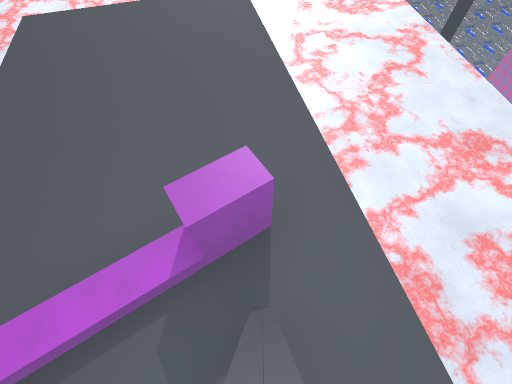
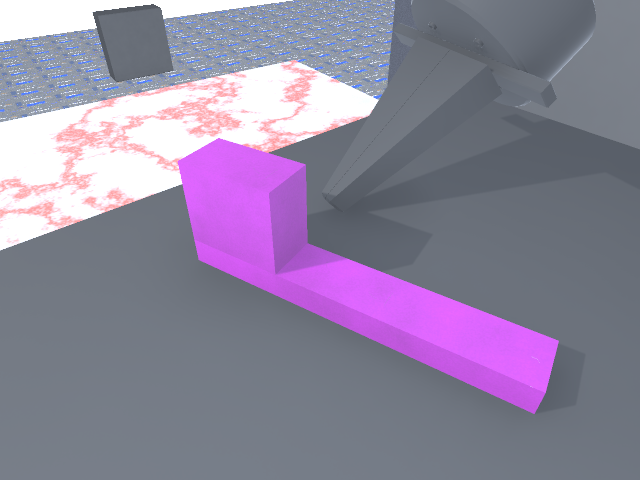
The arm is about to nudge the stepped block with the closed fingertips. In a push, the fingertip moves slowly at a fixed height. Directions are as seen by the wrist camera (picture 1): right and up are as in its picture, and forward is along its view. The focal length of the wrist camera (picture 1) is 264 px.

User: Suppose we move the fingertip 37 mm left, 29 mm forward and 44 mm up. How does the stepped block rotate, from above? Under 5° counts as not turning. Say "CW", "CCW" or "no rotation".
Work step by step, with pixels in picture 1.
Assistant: The push goes from [261, 314] to [201, 223].
In picture 1, it goes mostly up.
The center of mass is at [184, 239]. Projected to the push's height, it's at [189, 247].
The push's line passes right of the center of mass.
Pushing up, right of the center of mass, turns it counterclockwise.
Answer: CCW

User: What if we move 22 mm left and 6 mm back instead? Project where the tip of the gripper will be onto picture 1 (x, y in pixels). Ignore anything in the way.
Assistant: [218, 320]

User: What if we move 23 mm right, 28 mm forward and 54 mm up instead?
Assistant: [298, 207]
